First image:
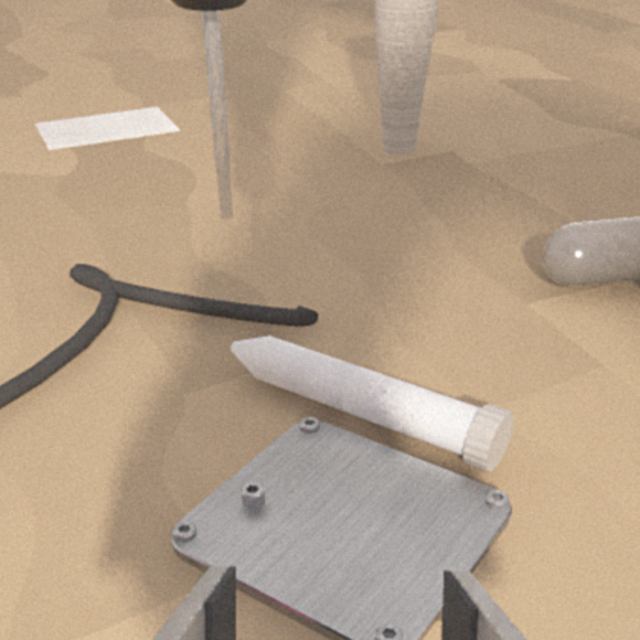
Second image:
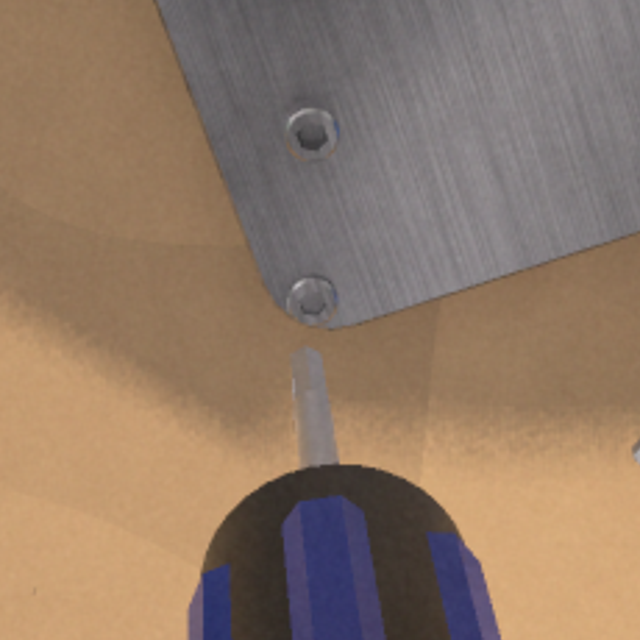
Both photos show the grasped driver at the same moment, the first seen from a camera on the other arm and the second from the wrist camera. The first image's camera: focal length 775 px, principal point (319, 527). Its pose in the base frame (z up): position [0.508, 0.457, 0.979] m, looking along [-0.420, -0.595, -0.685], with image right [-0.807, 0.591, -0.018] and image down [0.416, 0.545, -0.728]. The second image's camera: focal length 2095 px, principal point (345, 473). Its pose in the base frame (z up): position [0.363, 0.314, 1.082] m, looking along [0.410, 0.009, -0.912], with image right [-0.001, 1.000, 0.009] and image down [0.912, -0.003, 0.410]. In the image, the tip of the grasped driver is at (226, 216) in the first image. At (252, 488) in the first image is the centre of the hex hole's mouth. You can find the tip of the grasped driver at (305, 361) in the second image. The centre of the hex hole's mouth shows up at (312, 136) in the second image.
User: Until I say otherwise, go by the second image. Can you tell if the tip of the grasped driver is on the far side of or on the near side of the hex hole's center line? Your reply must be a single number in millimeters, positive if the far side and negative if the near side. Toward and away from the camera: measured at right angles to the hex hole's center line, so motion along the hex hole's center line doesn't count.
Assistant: -0.5
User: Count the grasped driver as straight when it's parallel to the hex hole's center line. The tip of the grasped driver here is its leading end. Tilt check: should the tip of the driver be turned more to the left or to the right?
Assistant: right
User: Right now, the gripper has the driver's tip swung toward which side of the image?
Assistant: Left
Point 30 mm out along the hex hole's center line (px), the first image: (243, 397)
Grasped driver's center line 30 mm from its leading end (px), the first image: (214, 55)
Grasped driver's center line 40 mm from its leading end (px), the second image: (334, 578)
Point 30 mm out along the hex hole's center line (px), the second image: (310, 211)
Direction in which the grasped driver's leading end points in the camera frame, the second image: [-0.07, -0.42, 0.91]
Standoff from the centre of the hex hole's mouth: 74.9 mm
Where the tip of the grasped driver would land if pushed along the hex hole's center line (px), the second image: (310, 132)
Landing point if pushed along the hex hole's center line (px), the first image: (253, 487)
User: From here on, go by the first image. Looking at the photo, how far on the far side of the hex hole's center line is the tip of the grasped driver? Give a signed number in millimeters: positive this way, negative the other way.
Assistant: +0.4
